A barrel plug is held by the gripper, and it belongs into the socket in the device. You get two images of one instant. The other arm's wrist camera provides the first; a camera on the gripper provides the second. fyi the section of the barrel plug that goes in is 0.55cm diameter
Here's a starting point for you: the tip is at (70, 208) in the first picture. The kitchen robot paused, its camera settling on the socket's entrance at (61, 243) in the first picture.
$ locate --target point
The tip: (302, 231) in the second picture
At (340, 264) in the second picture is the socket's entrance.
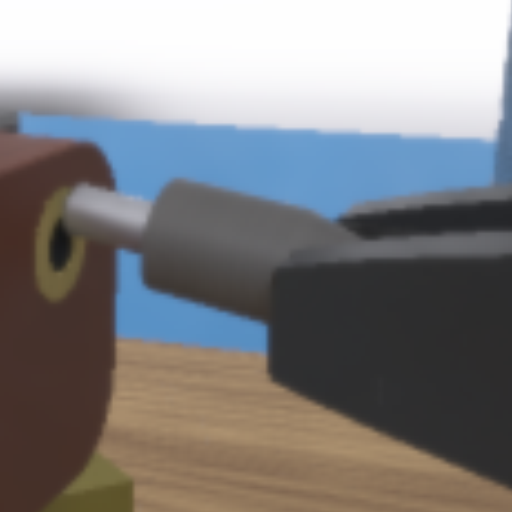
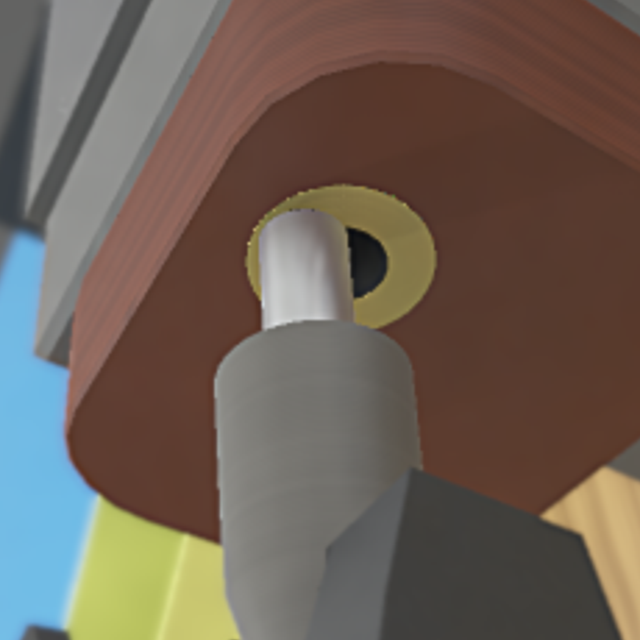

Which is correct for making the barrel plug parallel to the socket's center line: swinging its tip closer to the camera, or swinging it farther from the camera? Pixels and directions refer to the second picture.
Farther

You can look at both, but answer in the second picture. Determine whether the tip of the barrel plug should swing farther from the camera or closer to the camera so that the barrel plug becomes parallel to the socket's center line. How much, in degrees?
Farther, 6.3°

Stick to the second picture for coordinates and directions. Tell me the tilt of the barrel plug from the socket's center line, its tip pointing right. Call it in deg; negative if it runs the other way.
-3.5

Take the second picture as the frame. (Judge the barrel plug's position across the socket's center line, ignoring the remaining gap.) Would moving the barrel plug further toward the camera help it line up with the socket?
No

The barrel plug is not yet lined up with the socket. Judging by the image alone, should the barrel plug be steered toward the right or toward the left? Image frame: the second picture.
Toward the right
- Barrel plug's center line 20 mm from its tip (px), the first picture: (251, 257)
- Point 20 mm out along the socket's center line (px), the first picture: (248, 271)
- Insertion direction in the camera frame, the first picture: [-0.85, -0.12, 0.51]
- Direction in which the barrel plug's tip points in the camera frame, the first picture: [-0.81, -0.23, 0.53]
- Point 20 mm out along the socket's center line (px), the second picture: (344, 525)
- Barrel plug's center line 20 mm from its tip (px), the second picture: (323, 520)
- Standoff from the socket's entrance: 0 mm
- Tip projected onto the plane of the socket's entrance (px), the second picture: (302, 226)
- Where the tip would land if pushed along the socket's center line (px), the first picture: (67, 207)
